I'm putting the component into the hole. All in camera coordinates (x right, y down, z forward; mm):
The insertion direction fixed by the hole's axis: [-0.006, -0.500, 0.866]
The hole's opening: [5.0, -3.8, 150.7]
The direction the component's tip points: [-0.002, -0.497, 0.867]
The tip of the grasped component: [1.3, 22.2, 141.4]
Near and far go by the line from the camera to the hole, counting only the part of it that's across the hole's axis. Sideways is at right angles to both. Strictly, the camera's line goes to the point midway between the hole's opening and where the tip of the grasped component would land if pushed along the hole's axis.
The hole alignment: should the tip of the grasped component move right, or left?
right
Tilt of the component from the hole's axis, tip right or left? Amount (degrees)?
0 degrees
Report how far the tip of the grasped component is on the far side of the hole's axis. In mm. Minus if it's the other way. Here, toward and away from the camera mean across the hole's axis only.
17.7
